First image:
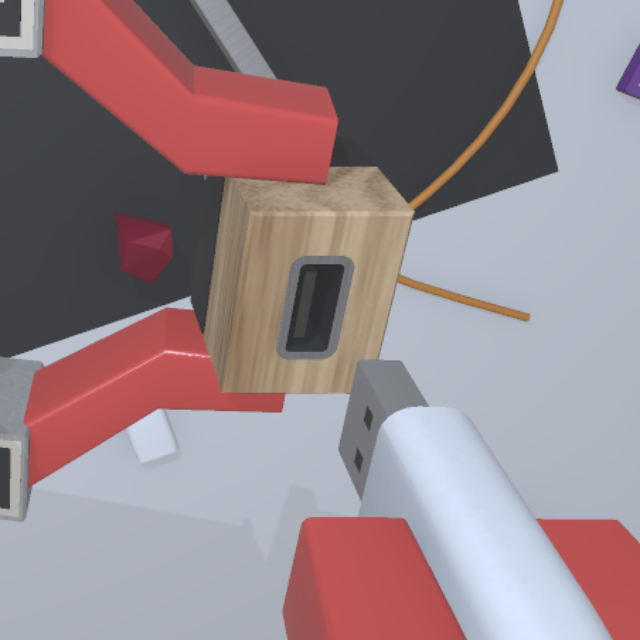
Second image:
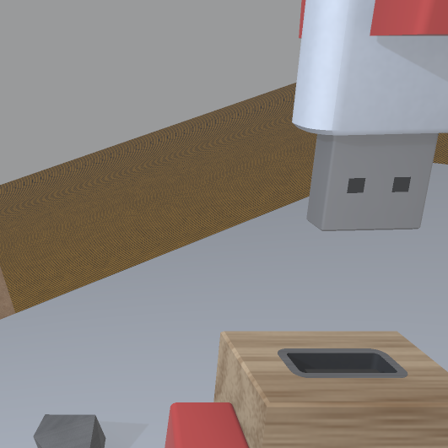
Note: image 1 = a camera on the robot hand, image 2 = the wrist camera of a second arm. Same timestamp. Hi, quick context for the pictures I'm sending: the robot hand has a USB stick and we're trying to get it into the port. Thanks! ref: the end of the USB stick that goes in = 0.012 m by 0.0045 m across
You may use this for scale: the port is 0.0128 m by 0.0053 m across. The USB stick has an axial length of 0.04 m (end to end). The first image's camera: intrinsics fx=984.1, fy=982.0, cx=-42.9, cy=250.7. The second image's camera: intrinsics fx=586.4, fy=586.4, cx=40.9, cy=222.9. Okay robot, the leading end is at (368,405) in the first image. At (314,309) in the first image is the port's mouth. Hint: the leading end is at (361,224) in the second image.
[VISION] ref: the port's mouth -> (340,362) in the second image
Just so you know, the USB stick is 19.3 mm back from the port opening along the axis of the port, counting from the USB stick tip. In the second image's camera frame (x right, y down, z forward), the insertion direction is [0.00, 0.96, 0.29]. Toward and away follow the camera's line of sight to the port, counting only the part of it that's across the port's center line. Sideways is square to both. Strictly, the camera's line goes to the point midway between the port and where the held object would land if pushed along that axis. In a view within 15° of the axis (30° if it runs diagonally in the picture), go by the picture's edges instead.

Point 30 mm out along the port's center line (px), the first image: (406,477)
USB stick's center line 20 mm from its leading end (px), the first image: (440,544)
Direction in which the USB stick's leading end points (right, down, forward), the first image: [0.05, -0.47, 0.88]
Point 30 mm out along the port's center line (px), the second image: (377,138)
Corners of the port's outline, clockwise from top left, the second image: (284,352), (377,352), (399,373), (301,373)
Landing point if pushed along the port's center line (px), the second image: (338,362)
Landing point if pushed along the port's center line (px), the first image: (314,307)

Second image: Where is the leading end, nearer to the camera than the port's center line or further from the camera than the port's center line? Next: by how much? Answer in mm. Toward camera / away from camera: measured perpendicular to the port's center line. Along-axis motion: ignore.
0.1 mm nearer

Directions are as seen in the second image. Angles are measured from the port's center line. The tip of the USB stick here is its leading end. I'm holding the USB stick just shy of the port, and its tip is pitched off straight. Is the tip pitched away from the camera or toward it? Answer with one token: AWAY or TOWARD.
AWAY

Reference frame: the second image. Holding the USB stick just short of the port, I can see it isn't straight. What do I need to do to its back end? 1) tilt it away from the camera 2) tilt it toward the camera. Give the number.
1

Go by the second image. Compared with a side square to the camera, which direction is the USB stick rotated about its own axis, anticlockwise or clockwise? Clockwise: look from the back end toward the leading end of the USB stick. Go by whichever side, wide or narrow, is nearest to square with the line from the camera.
Anticlockwise
